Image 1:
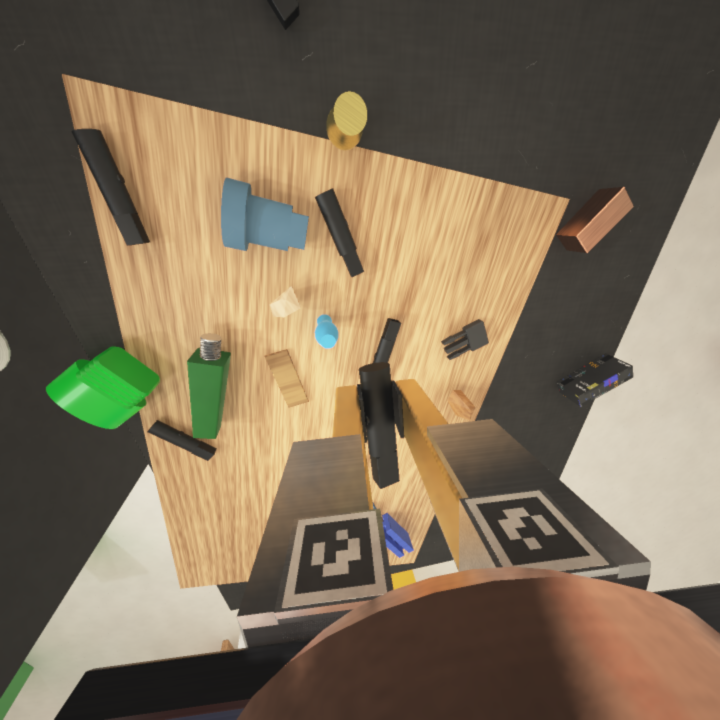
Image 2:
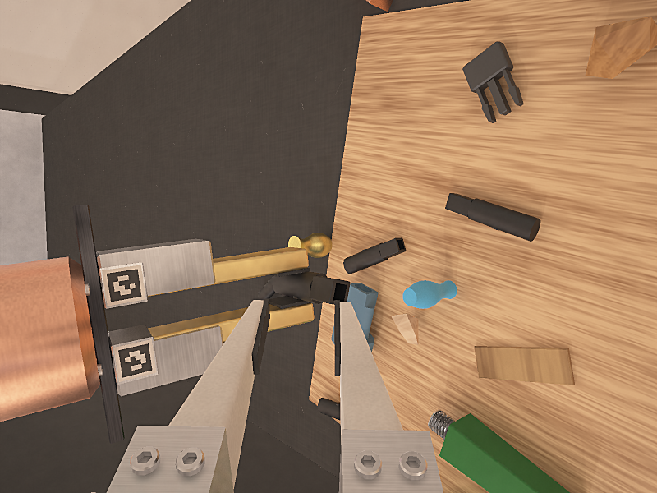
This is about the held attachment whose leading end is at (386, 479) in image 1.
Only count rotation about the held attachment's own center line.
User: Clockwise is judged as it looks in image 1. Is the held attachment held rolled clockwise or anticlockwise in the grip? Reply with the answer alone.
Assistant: anticlockwise
